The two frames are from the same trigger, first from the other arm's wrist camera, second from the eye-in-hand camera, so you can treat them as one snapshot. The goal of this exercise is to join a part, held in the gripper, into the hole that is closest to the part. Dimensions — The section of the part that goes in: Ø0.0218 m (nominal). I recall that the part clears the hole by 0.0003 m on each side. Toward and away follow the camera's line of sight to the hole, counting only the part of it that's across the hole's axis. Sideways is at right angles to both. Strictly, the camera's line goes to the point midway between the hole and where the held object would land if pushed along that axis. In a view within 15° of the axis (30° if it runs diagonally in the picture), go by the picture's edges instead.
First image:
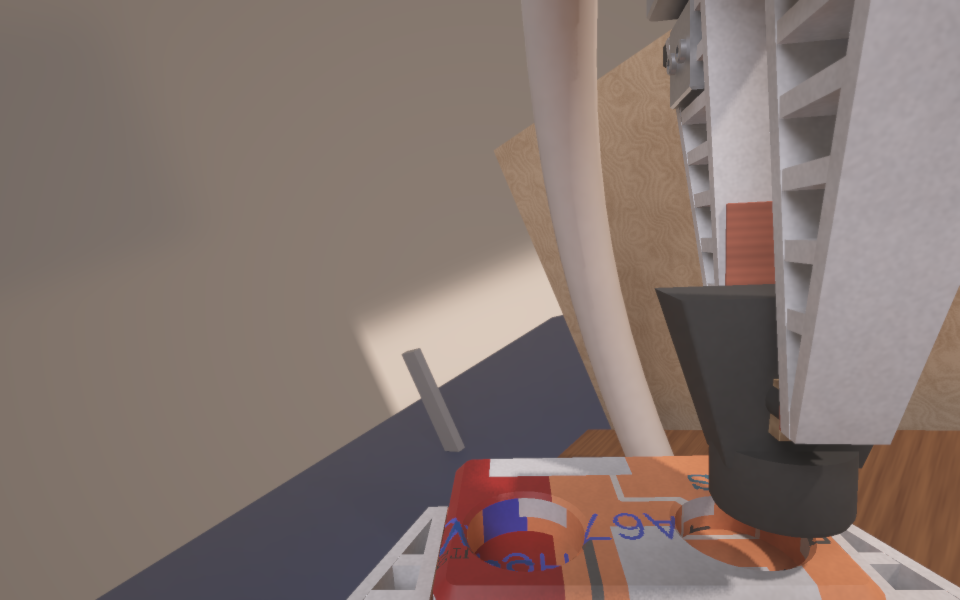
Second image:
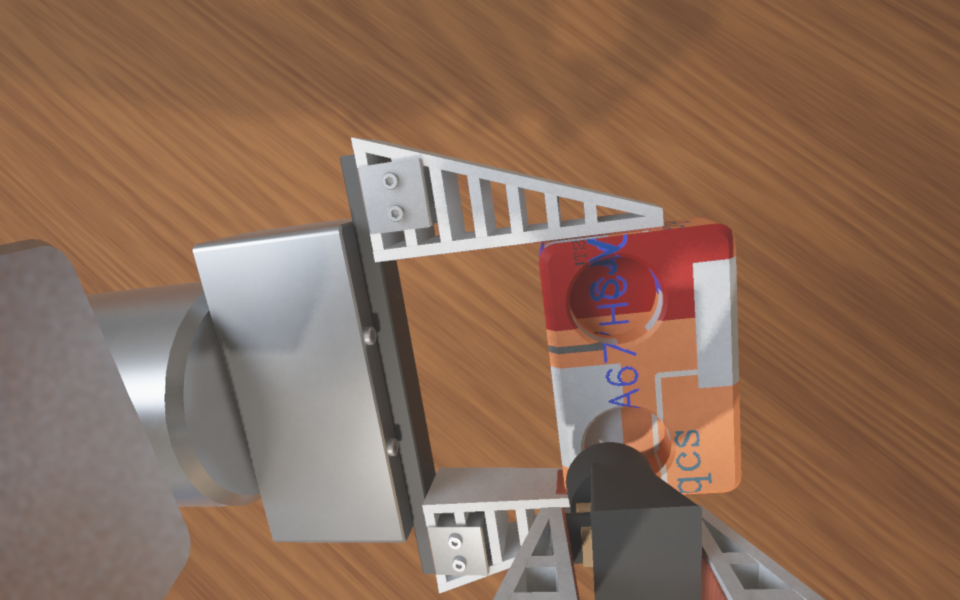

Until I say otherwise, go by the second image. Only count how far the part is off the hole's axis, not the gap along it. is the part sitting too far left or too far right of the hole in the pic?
too far left
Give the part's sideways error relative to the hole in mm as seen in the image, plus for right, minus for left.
-6.7 mm
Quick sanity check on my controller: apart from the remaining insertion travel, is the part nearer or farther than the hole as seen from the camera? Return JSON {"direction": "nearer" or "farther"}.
{"direction": "farther"}
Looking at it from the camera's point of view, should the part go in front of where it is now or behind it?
front
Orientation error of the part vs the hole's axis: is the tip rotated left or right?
left
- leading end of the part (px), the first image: [777, 503]
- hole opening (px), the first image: [739, 524]
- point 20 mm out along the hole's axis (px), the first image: [744, 425]
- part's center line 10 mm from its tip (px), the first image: [779, 447]
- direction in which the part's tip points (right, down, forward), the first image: [0.05, 0.99, 0.12]
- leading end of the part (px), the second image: [608, 479]
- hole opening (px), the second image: [628, 447]
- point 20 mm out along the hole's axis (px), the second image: [641, 494]
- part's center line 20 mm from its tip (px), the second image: [626, 533]
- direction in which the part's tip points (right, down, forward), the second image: [0.05, -0.24, 0.97]
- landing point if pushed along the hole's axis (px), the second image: [604, 460]
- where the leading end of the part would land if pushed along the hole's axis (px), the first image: [774, 546]
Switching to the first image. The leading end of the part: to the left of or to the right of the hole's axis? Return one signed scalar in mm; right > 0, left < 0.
5.8
